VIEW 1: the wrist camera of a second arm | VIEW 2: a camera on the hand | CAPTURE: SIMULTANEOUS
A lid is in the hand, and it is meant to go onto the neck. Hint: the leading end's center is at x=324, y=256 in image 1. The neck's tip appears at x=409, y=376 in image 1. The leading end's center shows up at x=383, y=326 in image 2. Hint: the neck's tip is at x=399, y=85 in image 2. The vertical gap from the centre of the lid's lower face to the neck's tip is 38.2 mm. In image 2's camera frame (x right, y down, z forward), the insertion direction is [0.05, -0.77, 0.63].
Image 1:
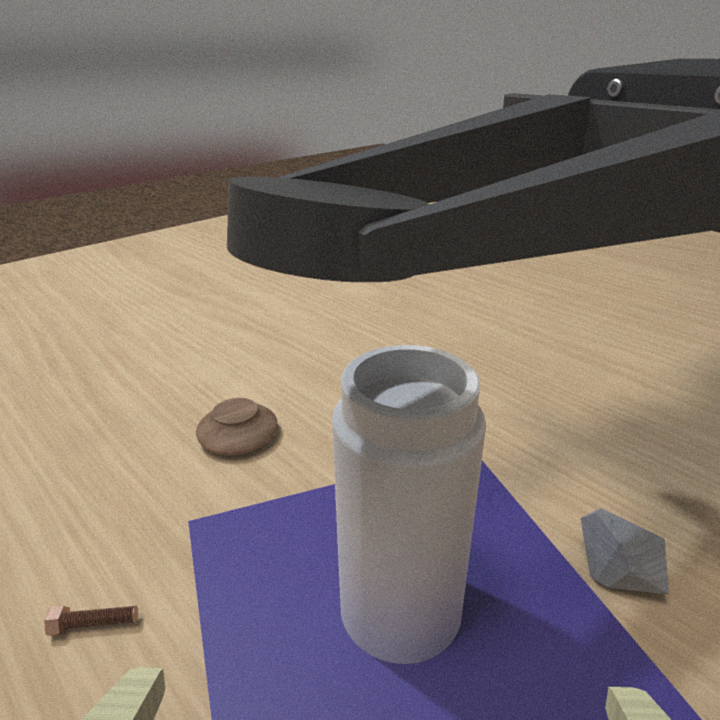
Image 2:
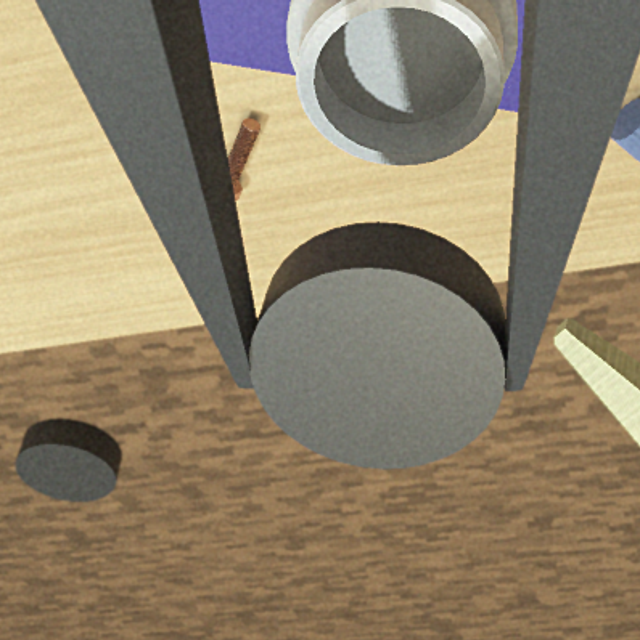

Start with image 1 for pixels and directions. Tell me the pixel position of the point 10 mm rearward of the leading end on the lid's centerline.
x=329, y=211
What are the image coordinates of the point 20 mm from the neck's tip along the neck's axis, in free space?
x=412, y=310
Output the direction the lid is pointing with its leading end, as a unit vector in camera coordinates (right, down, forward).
[-0.13, 0.92, 0.38]
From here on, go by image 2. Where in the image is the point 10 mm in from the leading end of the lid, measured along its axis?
x=378, y=360
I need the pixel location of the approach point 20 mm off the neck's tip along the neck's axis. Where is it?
x=395, y=154
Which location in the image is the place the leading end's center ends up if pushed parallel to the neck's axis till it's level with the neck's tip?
x=392, y=186
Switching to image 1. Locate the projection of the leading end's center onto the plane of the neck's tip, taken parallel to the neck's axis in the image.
x=331, y=398
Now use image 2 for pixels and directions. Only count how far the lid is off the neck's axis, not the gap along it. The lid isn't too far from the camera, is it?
Yes, it is.
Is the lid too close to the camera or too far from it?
Too far
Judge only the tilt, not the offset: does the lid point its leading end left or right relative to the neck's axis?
Right
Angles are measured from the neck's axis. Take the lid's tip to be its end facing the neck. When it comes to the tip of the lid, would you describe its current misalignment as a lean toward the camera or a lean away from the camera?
Away
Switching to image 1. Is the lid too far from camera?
No
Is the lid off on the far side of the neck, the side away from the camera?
No
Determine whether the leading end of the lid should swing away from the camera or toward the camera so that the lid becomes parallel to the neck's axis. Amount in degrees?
Away, 8 degrees
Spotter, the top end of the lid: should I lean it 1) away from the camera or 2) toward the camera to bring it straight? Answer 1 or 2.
2
